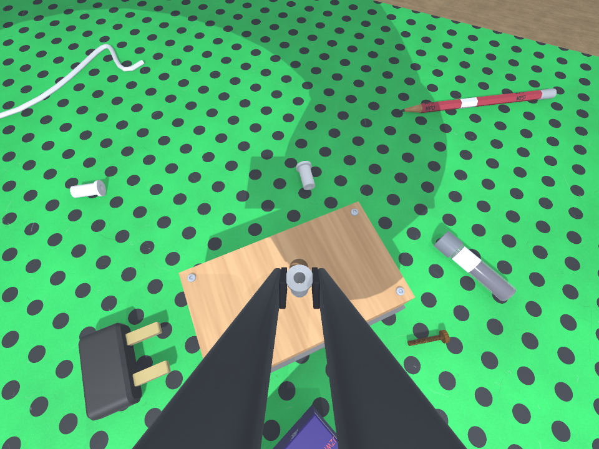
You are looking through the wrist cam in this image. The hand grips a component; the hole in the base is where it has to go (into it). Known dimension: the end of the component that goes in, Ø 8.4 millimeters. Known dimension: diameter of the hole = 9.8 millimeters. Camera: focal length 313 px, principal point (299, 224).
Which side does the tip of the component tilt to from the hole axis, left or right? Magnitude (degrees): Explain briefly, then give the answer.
Tip at (299, 288)
10 mm back along its center line: (299, 283)
If it were straight, that would be at (299, 283)
The difference has a component of 0.0 px right
At about 2.29 px/mm, that's 0.0 / 2.29 = 0.0 mm
Its rear end leans asin(0.0 / 10) = 0° that way
Final answer: 0°
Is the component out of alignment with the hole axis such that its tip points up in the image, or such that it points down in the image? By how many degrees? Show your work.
Tip at (299, 288)
10 mm back along its center line: (299, 283)
If it were straight, that would be at (299, 283)
The difference has a component of 0.0 px down in the image
At about 2.26 px/mm, that's 0.0 / 2.26 = 0.0 mm
Its rear end leans asin(0.0 / 10) = 0° that way
Final answer: 0°
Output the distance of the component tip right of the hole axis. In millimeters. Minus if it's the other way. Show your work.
Tip at (299, 288), hole at (298, 267)
Gap along the axis ≈ 12.4 mm
Pushed straight in, it lands at (299, 294)
Its miss has a component of 0.6 px right
Scale that way ≈ 1.96 px/mm
Offset = 0.6 / 1.96 = 0.3 mm
Final answer: 0.3
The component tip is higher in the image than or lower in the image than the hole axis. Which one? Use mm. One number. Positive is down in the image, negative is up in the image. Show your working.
Tip at (299, 288), hole at (298, 267)
Gap along the axis ≈ 12.4 mm
Pushed straight in, it lands at (299, 294)
Its miss has a component of 26.5 px down in the image
Scale that way ≈ 1.92 px/mm
Offset = 26.5 / 1.92 = 13.8 mm
Final answer: 13.8
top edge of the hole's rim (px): (298, 258)
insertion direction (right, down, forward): [0.00, 0.42, 0.91]
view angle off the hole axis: 17°
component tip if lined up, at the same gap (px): (298, 260)
